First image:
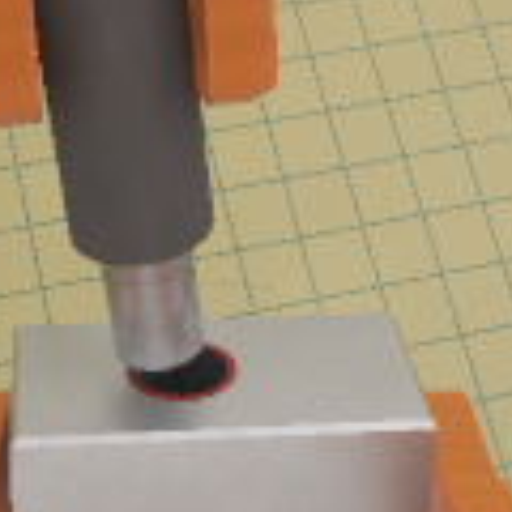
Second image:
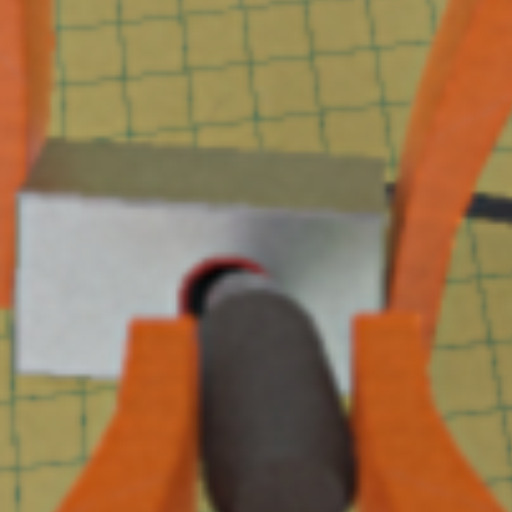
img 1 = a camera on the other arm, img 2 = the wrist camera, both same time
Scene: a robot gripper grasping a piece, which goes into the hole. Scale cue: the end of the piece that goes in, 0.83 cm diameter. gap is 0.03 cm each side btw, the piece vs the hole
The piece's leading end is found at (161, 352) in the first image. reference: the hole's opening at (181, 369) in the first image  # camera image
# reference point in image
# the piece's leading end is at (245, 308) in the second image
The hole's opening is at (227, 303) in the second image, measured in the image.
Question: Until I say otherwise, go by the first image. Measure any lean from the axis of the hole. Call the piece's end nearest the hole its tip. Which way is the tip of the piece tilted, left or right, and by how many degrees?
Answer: Right, 7 degrees
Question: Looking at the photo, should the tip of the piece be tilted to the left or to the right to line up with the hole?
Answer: To the left.
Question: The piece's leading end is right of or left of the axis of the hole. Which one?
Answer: Left
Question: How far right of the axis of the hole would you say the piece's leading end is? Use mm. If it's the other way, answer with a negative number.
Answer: -1.9
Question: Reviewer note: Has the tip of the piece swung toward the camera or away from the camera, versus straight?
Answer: The tip has swung 5° away from the camera.
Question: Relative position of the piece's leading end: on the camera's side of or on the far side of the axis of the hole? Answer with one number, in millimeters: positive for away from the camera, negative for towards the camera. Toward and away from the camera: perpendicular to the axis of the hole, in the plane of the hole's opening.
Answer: -0.6
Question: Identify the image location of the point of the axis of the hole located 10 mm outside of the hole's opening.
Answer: (182, 275)
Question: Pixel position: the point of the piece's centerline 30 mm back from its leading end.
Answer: (117, 63)
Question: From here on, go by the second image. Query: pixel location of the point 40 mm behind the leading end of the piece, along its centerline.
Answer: (281, 467)
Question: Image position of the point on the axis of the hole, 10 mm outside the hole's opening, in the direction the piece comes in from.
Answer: (220, 342)
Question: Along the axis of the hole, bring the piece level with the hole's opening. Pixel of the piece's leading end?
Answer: (246, 300)
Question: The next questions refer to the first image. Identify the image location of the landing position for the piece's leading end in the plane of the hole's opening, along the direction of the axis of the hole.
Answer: (161, 373)
